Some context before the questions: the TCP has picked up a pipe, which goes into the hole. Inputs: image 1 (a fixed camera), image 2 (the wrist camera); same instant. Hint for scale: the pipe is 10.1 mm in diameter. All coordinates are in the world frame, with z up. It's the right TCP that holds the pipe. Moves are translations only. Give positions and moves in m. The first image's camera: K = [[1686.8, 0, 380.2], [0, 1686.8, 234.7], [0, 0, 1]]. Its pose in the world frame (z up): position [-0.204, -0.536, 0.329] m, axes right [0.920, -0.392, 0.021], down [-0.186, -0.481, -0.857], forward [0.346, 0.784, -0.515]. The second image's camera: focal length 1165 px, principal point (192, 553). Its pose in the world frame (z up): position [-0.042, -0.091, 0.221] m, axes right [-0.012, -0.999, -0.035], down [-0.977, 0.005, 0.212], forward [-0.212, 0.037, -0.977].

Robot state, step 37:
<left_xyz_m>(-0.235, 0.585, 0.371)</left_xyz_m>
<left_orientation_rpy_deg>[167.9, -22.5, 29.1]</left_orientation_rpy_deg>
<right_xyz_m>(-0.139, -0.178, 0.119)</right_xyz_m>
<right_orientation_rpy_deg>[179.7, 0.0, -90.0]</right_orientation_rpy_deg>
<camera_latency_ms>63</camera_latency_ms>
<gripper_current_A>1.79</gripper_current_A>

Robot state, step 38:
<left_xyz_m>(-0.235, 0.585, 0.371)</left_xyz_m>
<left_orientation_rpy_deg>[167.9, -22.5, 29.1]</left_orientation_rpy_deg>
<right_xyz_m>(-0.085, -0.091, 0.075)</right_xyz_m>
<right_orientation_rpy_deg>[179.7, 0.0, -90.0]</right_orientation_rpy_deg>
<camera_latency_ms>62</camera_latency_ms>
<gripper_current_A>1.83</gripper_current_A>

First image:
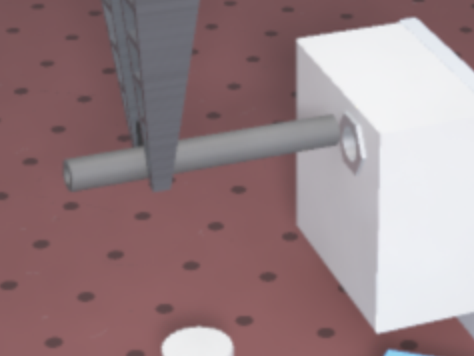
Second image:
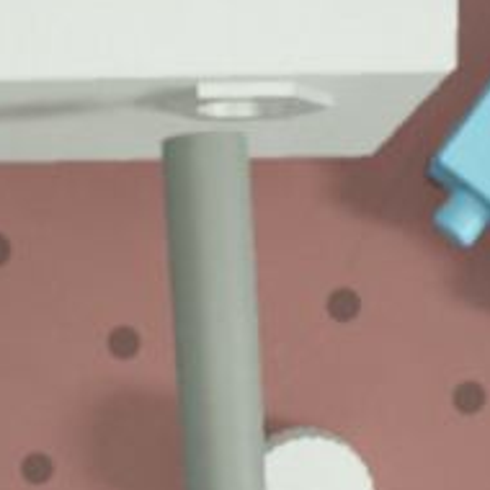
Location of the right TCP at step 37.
(-0.139, -0.178, 0.119)
